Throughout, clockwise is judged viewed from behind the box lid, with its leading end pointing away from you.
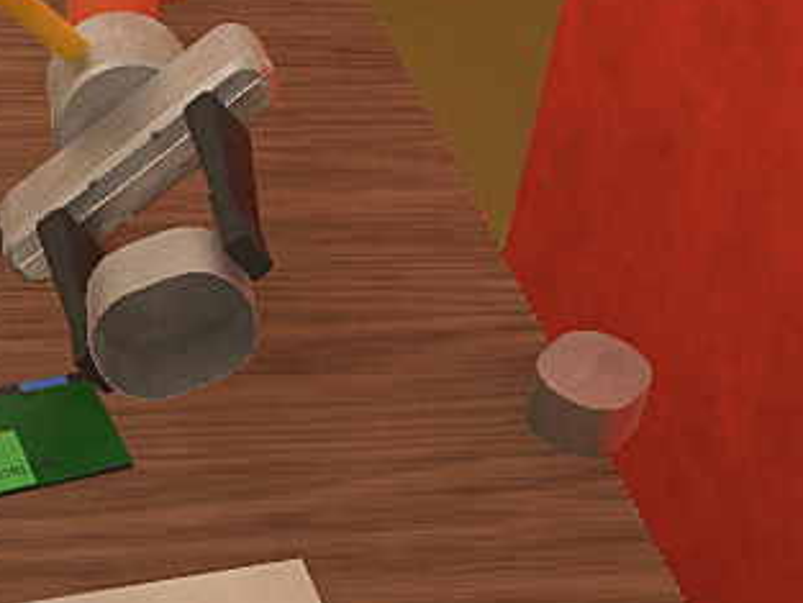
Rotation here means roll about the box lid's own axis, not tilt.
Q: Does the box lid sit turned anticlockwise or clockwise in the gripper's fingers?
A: Anticlockwise

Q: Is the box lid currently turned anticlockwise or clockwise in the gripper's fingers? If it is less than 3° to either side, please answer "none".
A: Anticlockwise

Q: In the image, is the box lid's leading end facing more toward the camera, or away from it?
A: Toward
